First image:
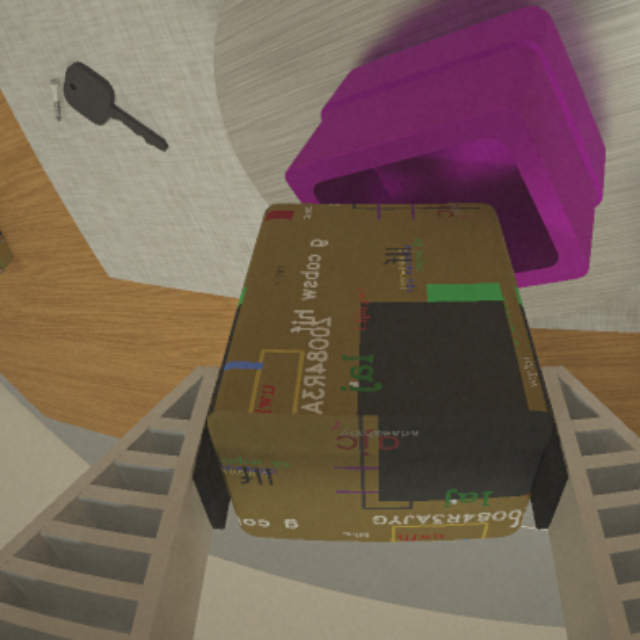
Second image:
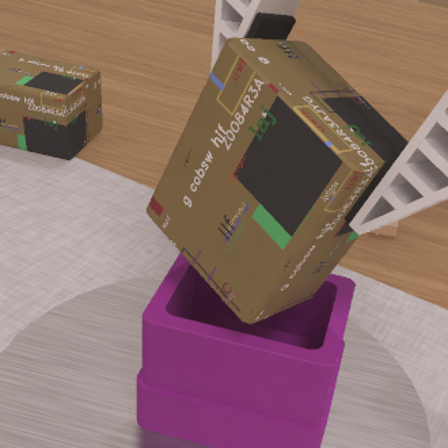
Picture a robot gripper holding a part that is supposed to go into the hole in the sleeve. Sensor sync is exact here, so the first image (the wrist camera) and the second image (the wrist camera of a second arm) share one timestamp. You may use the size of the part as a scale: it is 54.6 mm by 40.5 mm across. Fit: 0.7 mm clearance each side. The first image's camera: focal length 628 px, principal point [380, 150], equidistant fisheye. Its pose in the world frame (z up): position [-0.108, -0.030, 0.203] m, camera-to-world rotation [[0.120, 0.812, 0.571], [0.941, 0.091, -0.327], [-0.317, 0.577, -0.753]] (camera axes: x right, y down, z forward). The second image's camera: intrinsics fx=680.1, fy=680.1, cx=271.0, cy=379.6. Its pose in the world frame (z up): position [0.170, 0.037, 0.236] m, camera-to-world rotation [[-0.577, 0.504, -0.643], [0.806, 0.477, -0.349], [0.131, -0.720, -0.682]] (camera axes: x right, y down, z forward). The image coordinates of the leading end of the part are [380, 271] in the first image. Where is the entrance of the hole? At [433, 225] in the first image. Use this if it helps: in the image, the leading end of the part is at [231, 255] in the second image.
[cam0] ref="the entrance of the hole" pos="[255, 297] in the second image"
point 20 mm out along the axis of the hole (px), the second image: [262, 250]
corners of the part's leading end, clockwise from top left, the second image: [144, 211], [219, 195], [312, 295], [245, 325]
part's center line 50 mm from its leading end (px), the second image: [304, 136]
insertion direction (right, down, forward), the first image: [0.32, -0.58, 0.75]
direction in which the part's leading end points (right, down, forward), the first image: [0.00, -0.45, 0.90]
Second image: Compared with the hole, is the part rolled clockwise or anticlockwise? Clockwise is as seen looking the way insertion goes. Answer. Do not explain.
clockwise
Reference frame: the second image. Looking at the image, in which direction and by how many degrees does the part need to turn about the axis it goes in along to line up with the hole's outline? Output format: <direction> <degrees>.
counterclockwise 28
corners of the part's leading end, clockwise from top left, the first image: [267, 204], [493, 204], [479, 327], [281, 327]
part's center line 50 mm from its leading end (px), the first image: [380, 432]
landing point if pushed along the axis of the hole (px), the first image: [398, 231]
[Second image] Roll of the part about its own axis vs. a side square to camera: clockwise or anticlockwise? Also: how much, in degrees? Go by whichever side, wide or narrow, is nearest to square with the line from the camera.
clockwise, 26 degrees
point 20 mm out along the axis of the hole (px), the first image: [411, 282]
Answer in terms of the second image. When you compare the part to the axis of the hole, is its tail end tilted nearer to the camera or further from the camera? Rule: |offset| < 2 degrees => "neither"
nearer
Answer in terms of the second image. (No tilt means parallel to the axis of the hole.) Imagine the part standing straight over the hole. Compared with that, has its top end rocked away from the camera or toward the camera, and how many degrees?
Toward the camera, 3 degrees.
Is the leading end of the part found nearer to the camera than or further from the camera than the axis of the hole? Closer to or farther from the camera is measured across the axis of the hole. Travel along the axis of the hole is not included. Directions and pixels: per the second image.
further
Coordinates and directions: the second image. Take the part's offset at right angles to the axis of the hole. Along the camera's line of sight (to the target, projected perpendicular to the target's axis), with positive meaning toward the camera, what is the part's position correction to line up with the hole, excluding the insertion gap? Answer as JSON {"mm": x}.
{"mm": 2.3}
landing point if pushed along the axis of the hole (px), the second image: [227, 290]
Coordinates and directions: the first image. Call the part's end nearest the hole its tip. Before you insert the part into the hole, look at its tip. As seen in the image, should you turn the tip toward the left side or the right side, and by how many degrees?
The right side, 15 degrees
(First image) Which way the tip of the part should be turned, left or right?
It should be turned to the right.
